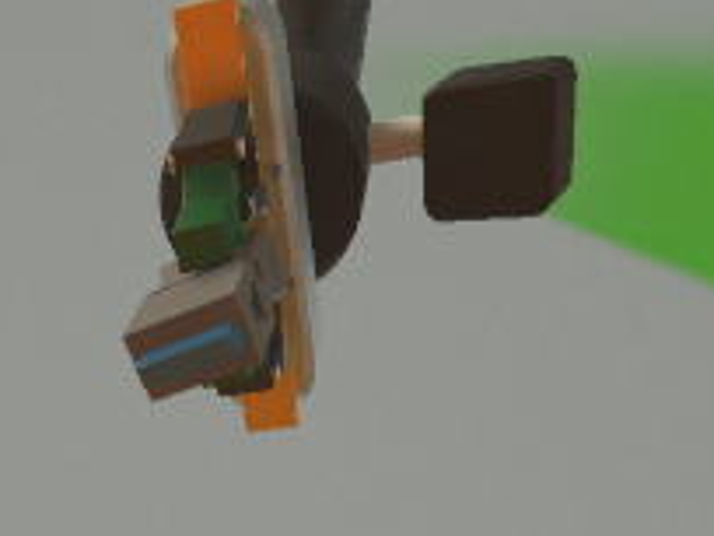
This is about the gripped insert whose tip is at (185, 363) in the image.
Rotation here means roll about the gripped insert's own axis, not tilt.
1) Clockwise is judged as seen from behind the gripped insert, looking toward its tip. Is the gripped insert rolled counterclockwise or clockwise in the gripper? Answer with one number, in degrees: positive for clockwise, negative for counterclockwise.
12
